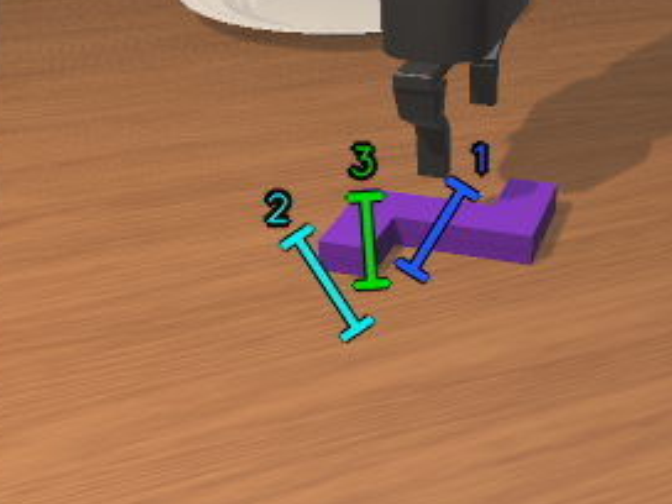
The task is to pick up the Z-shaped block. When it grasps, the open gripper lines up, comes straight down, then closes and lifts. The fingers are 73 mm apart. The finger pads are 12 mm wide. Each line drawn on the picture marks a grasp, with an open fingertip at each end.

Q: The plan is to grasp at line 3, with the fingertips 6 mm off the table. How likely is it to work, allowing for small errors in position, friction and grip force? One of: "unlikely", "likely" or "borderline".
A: likely
